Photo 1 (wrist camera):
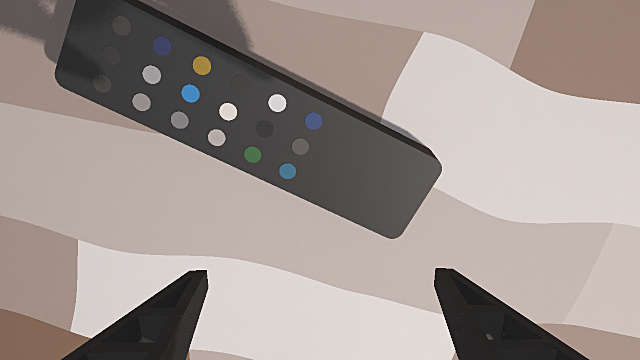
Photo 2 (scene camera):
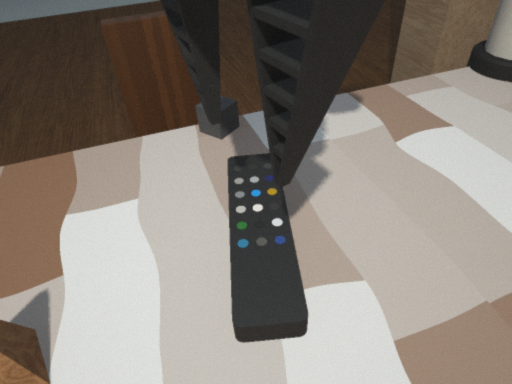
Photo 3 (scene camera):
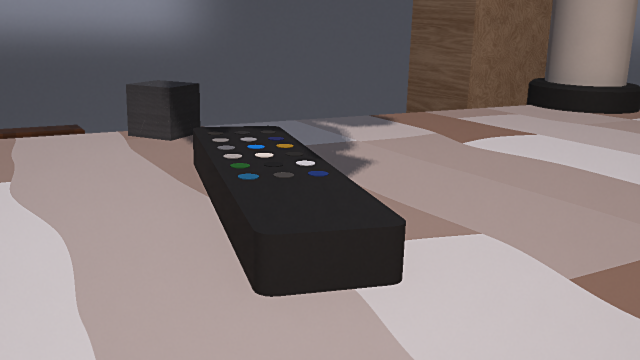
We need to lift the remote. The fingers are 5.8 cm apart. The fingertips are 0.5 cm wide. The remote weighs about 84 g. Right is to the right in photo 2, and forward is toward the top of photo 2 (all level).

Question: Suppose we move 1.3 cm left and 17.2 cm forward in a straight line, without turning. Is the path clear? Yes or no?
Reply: Yes
